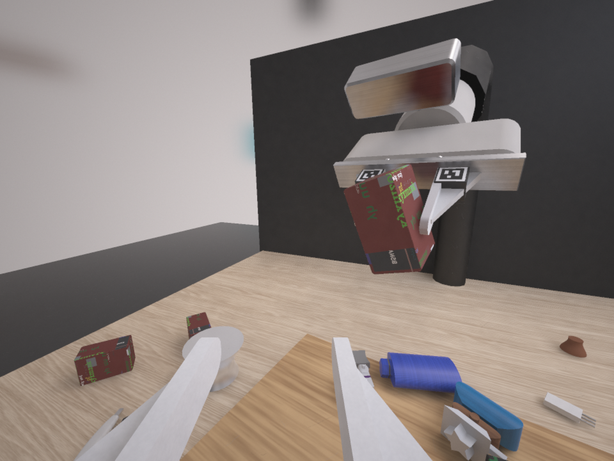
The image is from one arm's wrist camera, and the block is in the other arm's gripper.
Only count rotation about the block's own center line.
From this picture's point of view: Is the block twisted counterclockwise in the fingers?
yes
